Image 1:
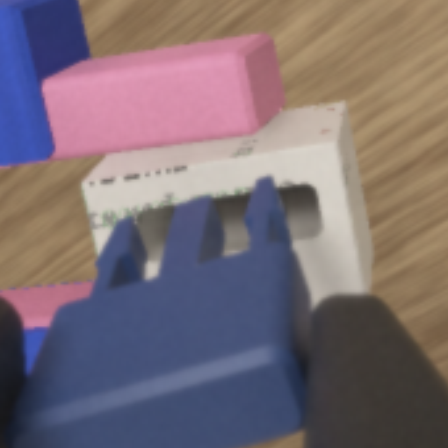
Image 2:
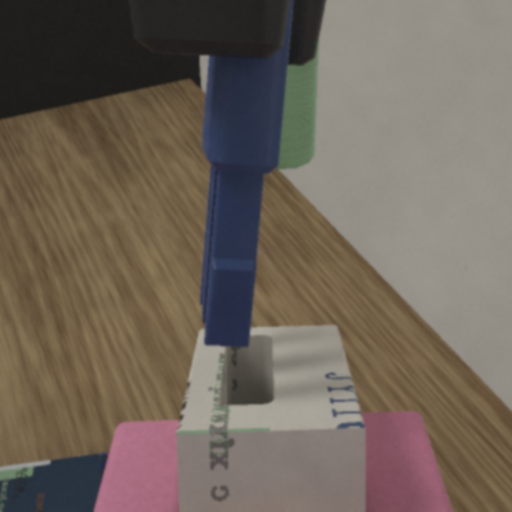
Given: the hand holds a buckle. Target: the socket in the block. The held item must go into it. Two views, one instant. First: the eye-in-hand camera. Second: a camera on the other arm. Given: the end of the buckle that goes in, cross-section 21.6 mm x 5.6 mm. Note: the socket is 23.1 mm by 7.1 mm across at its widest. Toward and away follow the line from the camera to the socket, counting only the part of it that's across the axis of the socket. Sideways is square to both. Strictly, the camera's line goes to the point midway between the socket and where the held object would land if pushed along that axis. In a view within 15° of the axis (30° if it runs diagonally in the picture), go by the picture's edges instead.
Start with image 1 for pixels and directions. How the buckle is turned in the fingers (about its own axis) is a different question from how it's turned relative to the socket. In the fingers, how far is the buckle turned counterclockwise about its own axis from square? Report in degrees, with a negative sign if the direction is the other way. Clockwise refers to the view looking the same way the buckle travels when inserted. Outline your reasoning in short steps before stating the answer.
Across its leading end, its midline runs from (123, 241) to (279, 195)
Square in the fingers, that would run from (119, 219) to (283, 217)
So it's rolled about 17° counterclockwise
Answer: 17

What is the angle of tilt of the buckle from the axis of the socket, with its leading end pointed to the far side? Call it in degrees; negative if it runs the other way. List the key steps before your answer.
If it were straight, the buckle would be seen about 20° from end-on
It's seen about 24° from end-on
Its back end leans 24 - 20 = 4° to the far side, so its leading end points to the near side
Answer: -4

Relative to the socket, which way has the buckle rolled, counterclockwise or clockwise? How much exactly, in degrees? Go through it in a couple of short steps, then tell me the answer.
Across its leading end, its midline runs from (123, 241) to (279, 195)
Matched to the socket, that would run from (121, 232) to (281, 203)
So it's rolled about 7° counterclockwise
Answer: Counterclockwise, 7°

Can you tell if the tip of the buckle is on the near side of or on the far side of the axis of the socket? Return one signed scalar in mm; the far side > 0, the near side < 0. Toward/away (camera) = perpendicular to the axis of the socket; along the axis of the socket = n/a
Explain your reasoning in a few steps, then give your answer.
Image 1: leading end at (201, 218), socket at (229, 223)
Image 2: leading end at (222, 321), socket at (248, 366)
Let g be the gap along the axis, d the offset away from image 1's camera, and s the offset to the right in image 1
s ≈ -3.4 mm
In image 1 it looks 0.8 mm out along the axis: 0.34 g + 0.94 d + 0.03 s = 0.8
In image 2 it looks 6.0 mm out along the axis: 0.91 g - 0.24 d + 0.32 s = 6.0
Solving: g = 7.3 mm, d = -1.7 mm
Answer: -1.7

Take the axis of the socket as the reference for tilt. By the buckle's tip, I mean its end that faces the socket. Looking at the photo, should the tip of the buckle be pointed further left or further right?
It should be pointed further right.

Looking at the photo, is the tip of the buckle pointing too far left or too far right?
It's pointing too far left.
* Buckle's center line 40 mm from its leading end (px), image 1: (163, 403)
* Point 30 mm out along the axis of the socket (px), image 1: (188, 317)
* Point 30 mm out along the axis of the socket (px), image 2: (243, 155)
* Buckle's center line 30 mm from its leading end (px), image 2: (240, 102)
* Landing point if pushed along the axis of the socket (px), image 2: (223, 372)
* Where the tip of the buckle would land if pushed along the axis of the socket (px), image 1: (210, 200)
